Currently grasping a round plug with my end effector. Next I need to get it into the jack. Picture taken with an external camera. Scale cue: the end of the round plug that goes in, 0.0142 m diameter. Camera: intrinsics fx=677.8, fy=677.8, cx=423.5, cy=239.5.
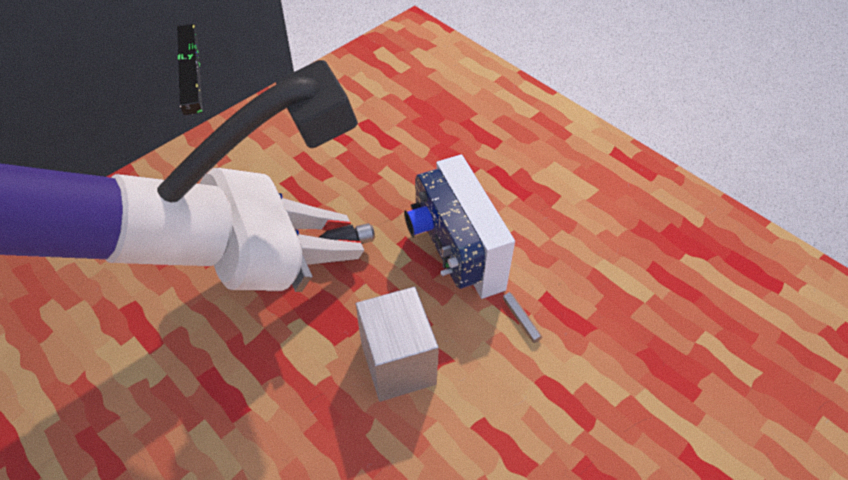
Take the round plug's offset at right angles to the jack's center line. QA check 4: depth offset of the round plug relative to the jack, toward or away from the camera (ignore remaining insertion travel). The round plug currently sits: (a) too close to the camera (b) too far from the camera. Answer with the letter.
b

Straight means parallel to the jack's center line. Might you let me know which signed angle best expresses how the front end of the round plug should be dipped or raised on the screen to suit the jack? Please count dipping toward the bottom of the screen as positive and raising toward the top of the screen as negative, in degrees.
-4°

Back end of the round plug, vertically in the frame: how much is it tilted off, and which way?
4°, up

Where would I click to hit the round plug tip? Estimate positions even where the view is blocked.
[373, 231]

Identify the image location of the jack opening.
[409, 223]

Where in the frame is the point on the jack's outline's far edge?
[407, 224]

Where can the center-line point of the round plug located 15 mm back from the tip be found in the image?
[353, 236]

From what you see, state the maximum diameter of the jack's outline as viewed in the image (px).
21

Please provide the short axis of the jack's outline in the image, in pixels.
5

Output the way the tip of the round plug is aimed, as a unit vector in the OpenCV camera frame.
[0.96, -0.23, 0.18]

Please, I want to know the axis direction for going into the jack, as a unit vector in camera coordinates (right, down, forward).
[0.93, -0.30, 0.23]

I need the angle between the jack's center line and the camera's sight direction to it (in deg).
77

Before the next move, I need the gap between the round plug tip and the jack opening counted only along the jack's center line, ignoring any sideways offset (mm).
22.4

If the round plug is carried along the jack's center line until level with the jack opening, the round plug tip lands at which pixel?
[401, 222]

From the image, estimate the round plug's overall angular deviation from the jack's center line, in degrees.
5
